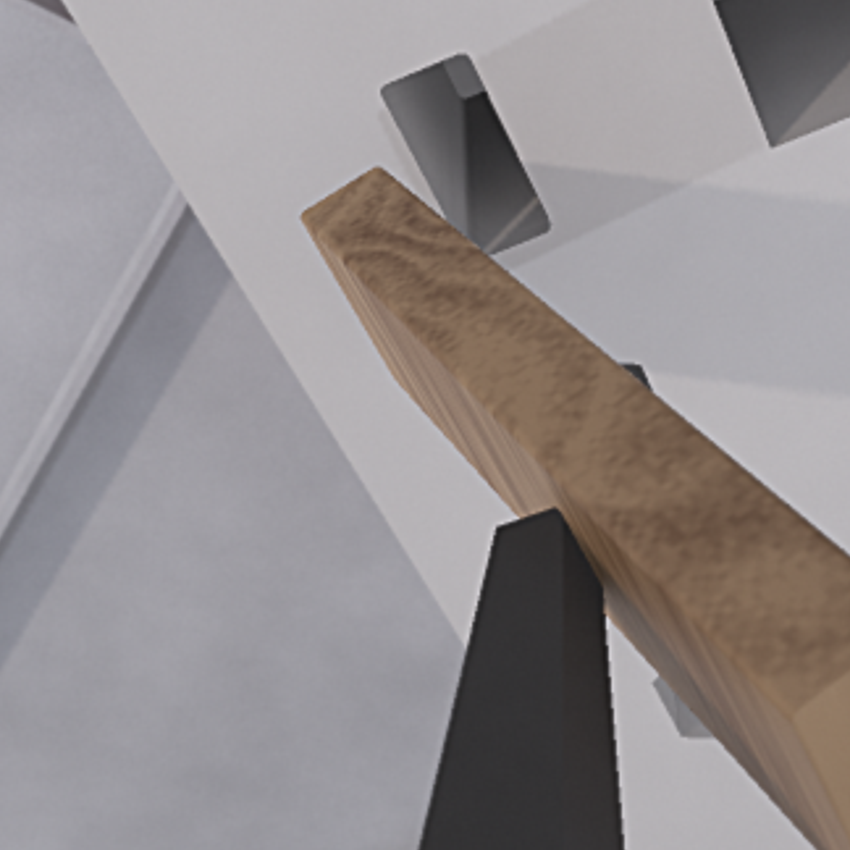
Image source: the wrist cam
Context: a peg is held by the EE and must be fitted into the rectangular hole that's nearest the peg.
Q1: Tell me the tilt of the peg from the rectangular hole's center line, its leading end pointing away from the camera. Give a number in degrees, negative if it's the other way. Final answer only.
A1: 9
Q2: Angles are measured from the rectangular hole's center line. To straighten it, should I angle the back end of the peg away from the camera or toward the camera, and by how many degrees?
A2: Away from the camera, 9 degrees
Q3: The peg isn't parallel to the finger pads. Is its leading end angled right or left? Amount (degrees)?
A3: Left, 27 degrees
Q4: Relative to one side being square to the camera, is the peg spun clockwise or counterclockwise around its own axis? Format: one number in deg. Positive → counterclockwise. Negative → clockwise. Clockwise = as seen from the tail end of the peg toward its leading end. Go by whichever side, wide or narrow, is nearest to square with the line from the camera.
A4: -14
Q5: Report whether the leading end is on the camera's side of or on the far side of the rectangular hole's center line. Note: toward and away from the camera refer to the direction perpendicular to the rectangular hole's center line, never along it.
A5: Far side
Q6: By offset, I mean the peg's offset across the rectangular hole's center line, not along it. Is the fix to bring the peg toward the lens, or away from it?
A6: Toward the lens, 6.9 mm.
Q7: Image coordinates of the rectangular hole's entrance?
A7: (468, 161)
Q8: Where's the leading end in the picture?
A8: (389, 277)
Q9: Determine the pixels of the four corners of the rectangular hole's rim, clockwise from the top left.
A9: (376, 88), (466, 50), (554, 229), (470, 264)
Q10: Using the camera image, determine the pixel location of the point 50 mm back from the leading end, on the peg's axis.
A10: (659, 541)
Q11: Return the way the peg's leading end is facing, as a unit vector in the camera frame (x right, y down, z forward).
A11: [-0.45, -0.35, 0.82]
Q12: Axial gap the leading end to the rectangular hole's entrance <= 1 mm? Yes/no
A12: No
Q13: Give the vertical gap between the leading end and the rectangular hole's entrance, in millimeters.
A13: 9.3 mm
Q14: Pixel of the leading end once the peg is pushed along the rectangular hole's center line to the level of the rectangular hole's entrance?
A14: (390, 227)
